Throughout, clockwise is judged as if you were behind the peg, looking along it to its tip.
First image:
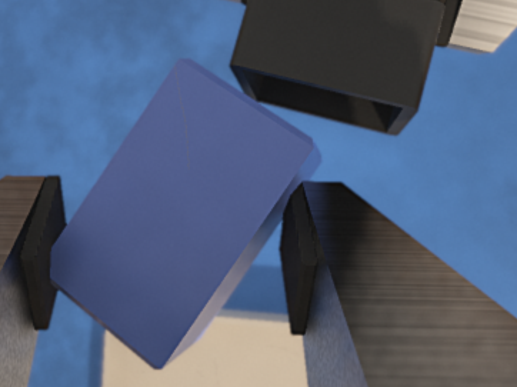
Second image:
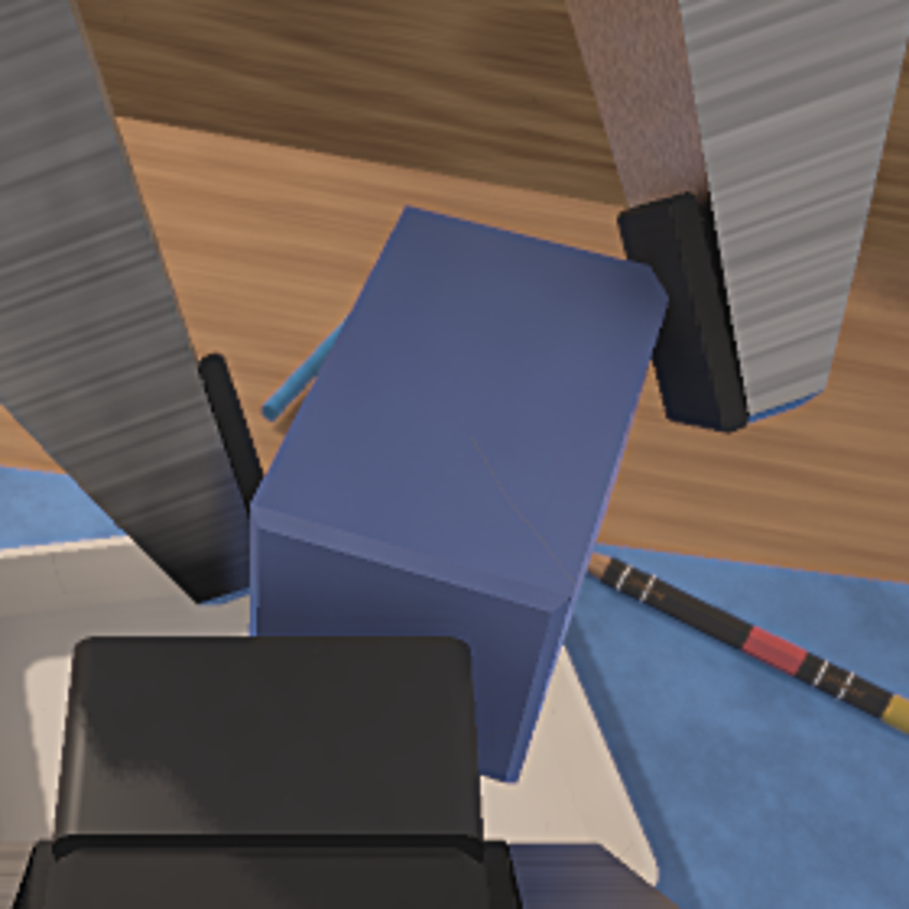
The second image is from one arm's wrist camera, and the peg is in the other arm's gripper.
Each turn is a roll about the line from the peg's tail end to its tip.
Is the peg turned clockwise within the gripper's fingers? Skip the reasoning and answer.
no

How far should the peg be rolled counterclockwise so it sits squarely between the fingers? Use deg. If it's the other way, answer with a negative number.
-17
